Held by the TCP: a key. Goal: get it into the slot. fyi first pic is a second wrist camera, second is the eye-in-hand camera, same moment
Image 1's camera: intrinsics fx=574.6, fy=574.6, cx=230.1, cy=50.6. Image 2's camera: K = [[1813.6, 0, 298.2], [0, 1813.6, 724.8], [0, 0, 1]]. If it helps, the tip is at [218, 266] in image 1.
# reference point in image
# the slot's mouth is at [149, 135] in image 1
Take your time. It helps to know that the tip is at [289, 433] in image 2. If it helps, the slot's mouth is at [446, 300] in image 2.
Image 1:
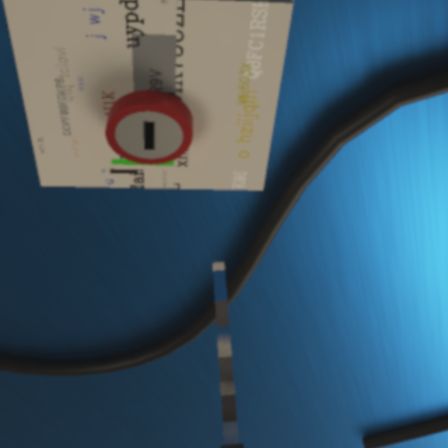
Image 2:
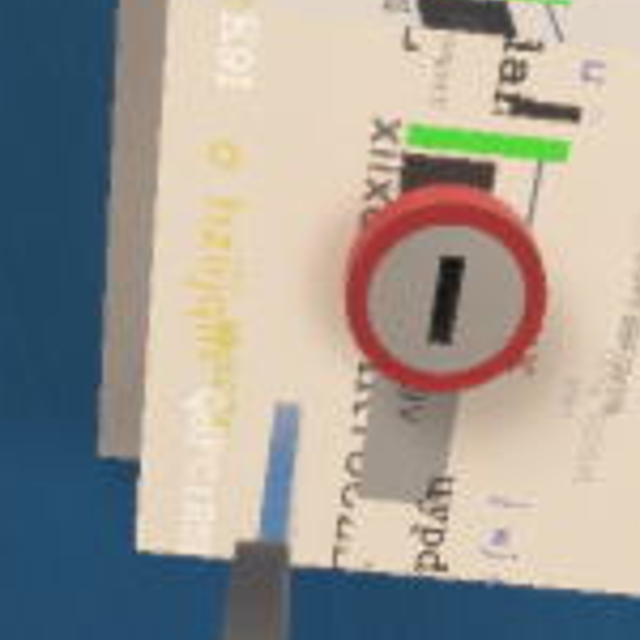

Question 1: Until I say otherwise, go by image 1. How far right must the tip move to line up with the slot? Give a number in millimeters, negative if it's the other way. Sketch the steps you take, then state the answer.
Tip at [218, 266], slot at [149, 135]
Gap along the axis ≈ 29.8 mm
Pushed straight in, it lands at [216, 139]
Its miss has a component of 67.5 px right
Scale that way ≈ 4.72 px/mm
Offset = 67.5 / 4.72 = 14.3 mm
Final answer: -14.3
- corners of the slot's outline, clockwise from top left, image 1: [143, 121], [154, 121], [154, 149], [144, 149]
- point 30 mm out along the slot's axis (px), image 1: [134, 264]
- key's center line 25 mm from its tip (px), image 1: [230, 430]
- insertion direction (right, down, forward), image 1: [-0.03, -0.61, 0.79]
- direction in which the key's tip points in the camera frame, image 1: [-0.08, -0.61, 0.78]
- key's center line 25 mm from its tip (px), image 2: [269, 609]
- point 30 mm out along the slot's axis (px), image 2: [471, 459]
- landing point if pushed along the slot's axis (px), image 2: [290, 278]
